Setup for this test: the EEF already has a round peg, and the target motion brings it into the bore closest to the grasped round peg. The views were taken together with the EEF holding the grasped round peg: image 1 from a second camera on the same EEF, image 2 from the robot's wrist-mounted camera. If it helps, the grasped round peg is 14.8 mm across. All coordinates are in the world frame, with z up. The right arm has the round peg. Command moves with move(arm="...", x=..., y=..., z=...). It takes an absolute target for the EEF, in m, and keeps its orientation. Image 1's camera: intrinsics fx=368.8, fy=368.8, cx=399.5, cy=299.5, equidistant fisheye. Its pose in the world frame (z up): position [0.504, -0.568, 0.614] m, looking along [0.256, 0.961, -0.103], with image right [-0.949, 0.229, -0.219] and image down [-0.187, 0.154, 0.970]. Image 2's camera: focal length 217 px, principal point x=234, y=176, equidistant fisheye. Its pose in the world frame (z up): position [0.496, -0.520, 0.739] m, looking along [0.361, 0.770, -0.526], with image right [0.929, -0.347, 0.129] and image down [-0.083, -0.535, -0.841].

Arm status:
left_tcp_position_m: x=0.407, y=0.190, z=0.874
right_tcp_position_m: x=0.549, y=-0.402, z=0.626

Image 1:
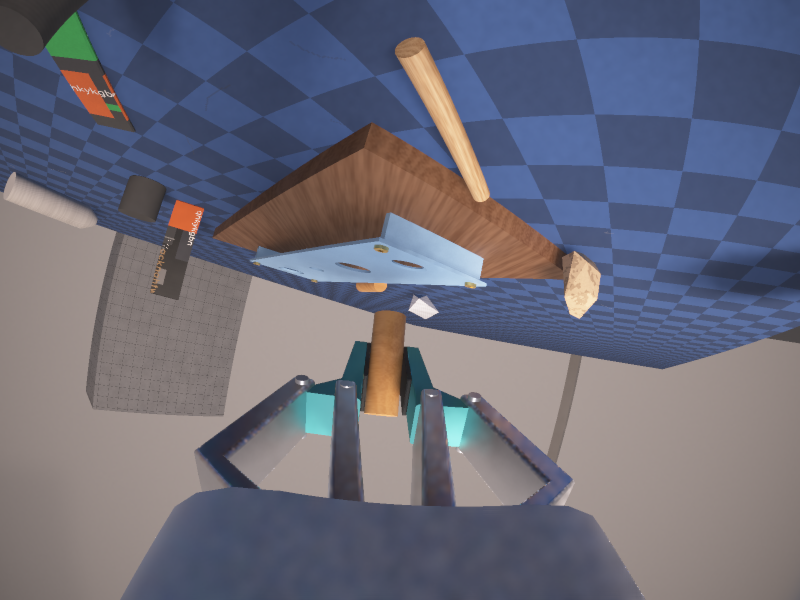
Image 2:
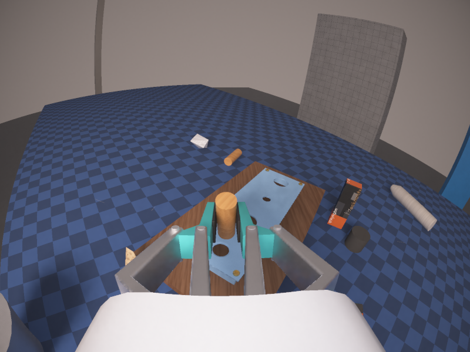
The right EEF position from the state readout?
x=0.549, y=-0.402, z=0.626

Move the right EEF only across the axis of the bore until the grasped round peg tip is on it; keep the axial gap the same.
move(arm="right", x=0.546, y=-0.401, z=0.626)

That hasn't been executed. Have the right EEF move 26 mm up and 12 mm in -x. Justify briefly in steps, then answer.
Now at x=0.549, y=-0.402, z=0.626
Move by x=-0.012, y=0.000, z=0.026
x: 0.549 - 0.012 = 0.537
y: -0.402 + 0.000 = -0.402
z: 0.626 + 0.026 = 0.652
Answer: move(arm="right", x=0.537, y=-0.402, z=0.652)
